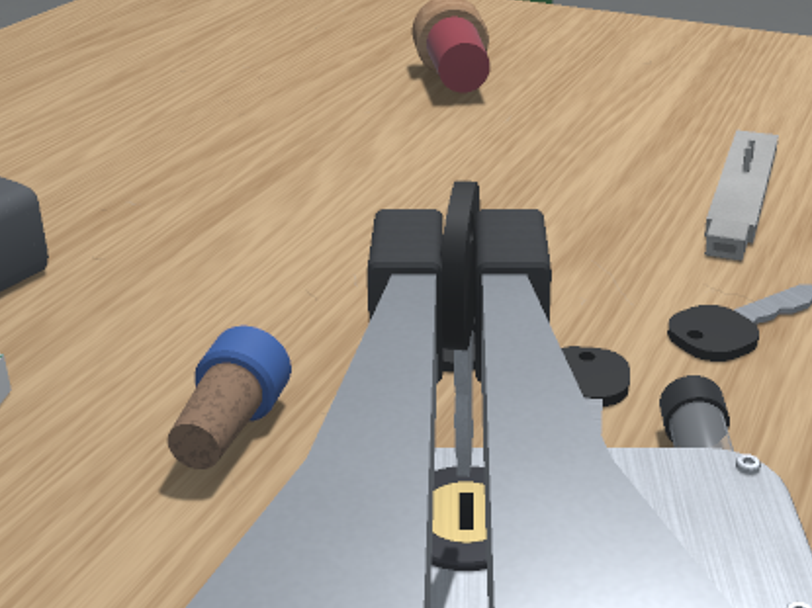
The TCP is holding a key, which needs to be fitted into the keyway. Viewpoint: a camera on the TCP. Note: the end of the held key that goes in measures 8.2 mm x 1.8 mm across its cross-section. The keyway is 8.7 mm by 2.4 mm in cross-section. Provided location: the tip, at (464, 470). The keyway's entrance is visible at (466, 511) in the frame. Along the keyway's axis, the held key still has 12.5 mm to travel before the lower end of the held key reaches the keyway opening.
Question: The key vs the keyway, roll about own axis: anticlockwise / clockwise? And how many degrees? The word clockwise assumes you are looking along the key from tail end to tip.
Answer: clockwise, 7°
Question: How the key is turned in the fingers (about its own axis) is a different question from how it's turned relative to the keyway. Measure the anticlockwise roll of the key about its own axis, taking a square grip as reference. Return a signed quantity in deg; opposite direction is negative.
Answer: -7
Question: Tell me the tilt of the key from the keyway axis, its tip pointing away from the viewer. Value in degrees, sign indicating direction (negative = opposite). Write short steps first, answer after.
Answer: If it were straight, the key would be seen about 51° from end-on
It's seen about 43° from end-on
Its tail end leans 51 - 43 = 8° toward the viewer, so its tip points away from the viewer
=> +8
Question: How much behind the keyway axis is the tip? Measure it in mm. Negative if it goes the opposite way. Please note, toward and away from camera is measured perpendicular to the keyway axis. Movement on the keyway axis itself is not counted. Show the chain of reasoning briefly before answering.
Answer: Tip at (464, 470), keyway at (466, 511)
Gap along the axis ≈ 12.5 mm
Pushed straight in, it lands at (464, 534)
Its miss has a component of 23.1 px toward the viewer
Scale that way ≈ 4.37 px/mm
Offset = 23.1 / 4.37 = 5.3 mm
=> -5.3
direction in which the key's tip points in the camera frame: [0.01, 0.82, 0.58]
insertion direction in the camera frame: [0.00, 0.89, 0.46]
